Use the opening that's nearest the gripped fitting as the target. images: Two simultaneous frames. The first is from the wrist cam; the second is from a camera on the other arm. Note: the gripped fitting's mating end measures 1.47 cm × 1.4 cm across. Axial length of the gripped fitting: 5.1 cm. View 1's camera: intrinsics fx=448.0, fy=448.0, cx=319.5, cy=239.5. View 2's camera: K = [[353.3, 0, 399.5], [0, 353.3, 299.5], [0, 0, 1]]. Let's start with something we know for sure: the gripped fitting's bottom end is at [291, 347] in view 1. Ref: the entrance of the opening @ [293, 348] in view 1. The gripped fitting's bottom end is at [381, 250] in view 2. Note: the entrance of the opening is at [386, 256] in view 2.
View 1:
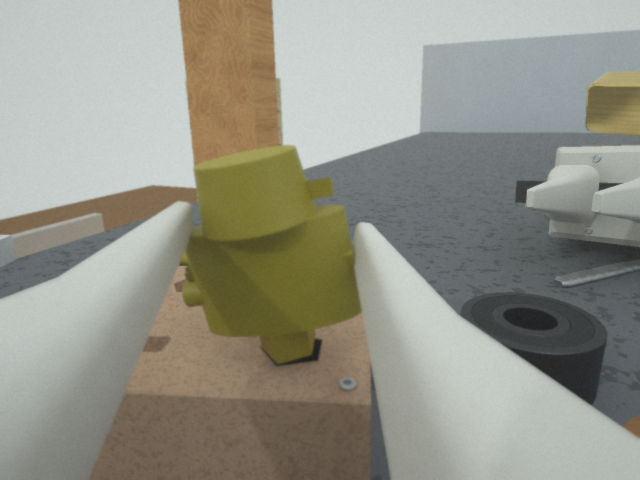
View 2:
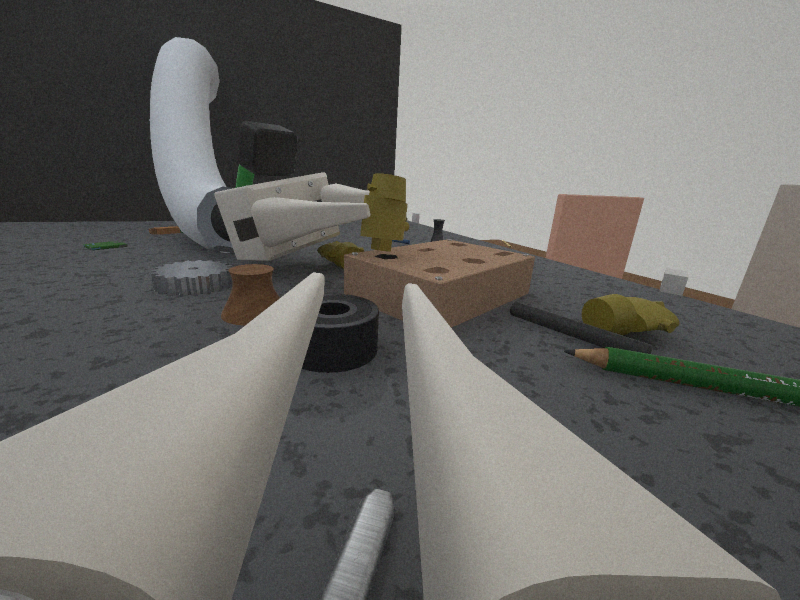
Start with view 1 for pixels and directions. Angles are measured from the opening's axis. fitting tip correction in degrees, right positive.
-10

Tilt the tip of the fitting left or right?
Left

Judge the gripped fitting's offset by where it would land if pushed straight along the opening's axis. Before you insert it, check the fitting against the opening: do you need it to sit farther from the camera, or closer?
Farther

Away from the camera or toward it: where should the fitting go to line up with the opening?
Away from it
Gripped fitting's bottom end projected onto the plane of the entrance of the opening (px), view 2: [381, 255]
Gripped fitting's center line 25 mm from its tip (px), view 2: [385, 215]

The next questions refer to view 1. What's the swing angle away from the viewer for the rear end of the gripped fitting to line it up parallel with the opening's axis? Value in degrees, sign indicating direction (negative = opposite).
1

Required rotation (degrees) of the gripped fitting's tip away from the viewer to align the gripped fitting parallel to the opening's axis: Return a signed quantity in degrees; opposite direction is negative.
-1
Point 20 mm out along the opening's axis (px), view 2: [388, 228]
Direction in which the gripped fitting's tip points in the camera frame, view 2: [-0.13, 0.97, 0.18]
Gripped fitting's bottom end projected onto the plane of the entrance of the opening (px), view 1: [291, 359]

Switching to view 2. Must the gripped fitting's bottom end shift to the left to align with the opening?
No

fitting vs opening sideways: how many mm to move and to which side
4 mm, right

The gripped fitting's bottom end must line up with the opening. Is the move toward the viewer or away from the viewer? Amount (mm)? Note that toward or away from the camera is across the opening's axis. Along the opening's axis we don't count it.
4 mm toward
